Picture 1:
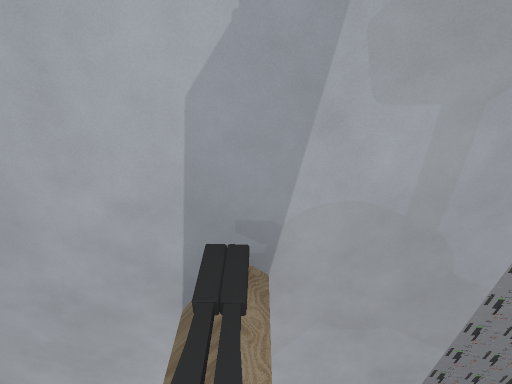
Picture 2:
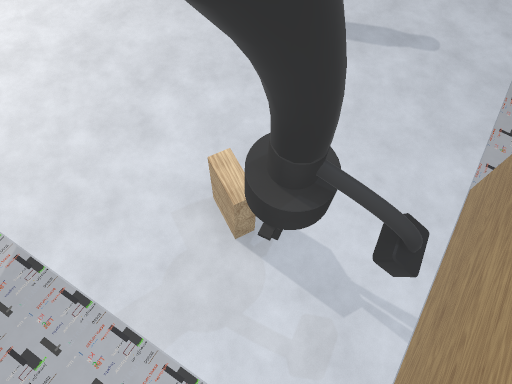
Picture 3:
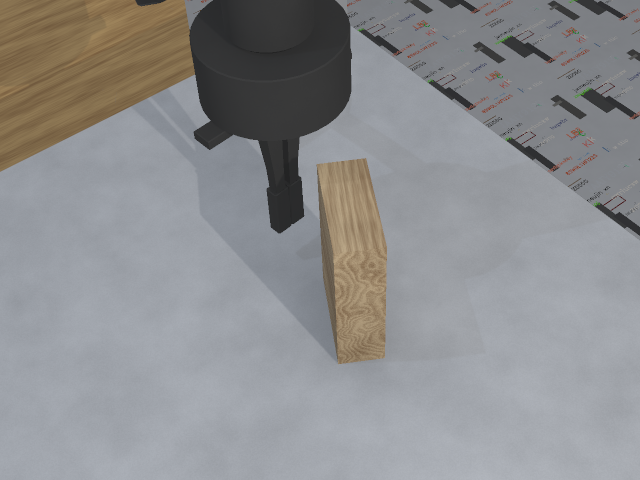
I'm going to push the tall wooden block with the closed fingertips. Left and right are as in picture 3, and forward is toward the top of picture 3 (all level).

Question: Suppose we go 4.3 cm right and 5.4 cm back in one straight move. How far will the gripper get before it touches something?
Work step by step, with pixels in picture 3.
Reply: Path of the gripper's tip: (287, 221) to (361, 291)
Height above the table: 2.8 cm to 2.8 cm
After 2.6 cm, a finger hits the tall wooden block at (320, 210).
Answer: About 2.6 cm
